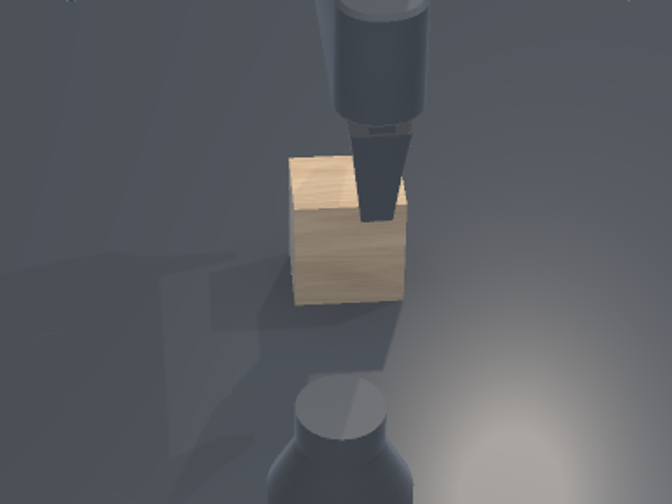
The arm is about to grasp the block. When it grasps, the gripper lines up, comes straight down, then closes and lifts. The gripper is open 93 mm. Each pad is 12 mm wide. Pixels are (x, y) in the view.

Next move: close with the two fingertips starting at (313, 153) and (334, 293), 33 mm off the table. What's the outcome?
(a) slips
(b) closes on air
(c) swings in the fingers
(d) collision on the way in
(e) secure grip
e
